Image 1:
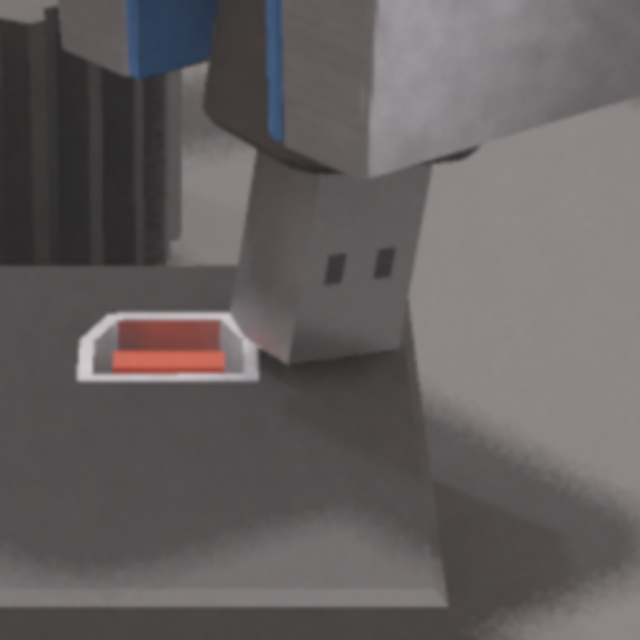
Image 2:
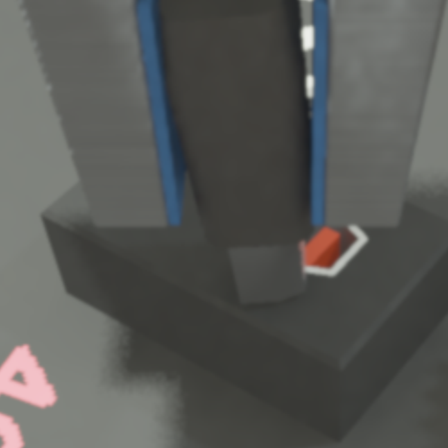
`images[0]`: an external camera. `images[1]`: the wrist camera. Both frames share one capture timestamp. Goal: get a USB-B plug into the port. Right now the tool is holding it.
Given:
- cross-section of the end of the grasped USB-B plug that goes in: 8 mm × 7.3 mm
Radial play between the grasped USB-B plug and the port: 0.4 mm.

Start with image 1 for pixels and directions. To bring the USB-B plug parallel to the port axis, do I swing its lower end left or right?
Right

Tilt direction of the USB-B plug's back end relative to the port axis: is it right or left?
Right

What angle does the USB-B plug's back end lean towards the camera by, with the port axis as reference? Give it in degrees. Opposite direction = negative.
-2

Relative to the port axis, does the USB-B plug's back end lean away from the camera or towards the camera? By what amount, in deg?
Away, 2 degrees

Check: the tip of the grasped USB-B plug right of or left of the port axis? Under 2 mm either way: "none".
Right

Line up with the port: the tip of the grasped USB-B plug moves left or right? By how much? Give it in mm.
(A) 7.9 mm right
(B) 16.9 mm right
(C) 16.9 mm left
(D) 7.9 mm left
D

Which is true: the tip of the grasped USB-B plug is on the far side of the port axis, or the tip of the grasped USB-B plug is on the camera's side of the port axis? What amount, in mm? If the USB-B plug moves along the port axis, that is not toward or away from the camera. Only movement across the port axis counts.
Camera's side, 0.4 mm

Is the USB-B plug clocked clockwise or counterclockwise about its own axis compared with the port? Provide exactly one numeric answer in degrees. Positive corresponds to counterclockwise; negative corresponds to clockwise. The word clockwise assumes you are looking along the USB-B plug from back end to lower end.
35

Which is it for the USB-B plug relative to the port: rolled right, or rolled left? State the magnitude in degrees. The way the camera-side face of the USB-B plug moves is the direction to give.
Right, 35 degrees
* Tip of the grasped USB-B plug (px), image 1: (304, 336)
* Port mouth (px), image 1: (168, 347)
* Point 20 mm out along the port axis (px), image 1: (168, 8)
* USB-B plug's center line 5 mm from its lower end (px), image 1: (319, 254)
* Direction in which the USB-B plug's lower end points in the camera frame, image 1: [-0.12, 0.85, 0.52]
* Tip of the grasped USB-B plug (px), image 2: (273, 274)
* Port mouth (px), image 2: (317, 241)
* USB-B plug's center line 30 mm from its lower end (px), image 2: (233, 38)
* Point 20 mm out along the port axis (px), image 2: (314, 80)
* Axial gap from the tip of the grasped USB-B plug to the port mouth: 0.8 mm
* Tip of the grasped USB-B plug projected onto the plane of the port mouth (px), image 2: (273, 279)
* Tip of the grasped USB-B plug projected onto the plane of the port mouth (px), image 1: (304, 350)

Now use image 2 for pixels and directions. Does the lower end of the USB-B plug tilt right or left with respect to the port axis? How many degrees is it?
Right, 4 degrees

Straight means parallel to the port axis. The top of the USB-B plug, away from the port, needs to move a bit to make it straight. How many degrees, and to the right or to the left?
4° to the right
